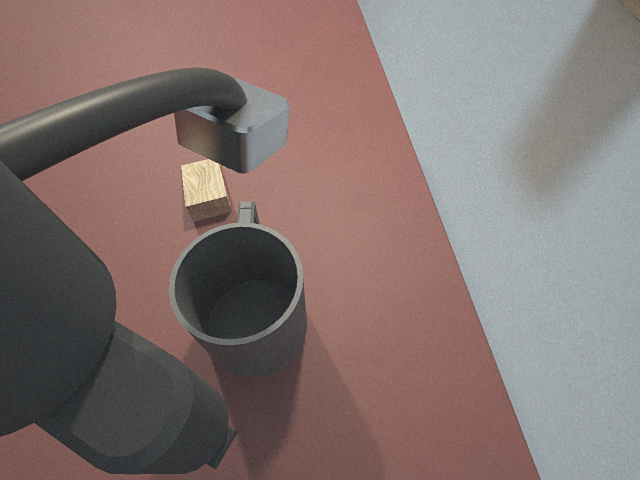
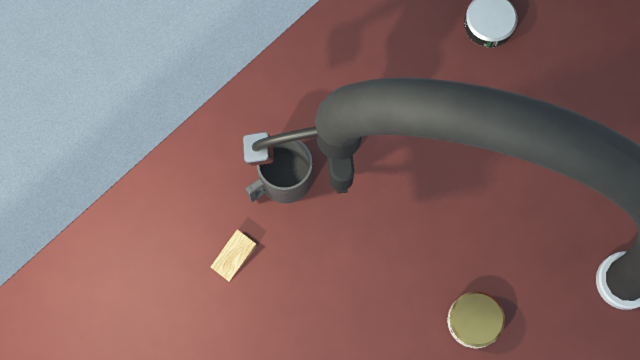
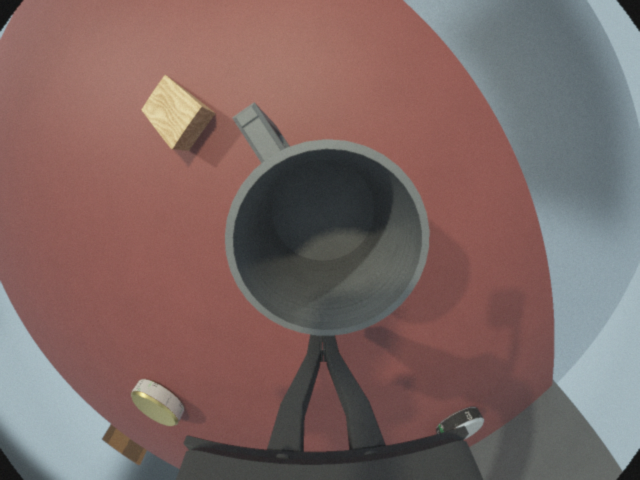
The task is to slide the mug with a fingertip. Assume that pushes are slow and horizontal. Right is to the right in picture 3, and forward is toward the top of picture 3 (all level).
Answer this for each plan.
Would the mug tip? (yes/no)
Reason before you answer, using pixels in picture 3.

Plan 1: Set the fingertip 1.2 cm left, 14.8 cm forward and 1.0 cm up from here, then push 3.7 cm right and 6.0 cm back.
Center of mass: (319, 213)
Path: (300, 103) to (370, 216)
The push is 5.7 cm up, and the edge of the base is 4.8 cm past the center of mass.
Tipping takes table friction over about 0.8, and most tables have less.
Answer: no
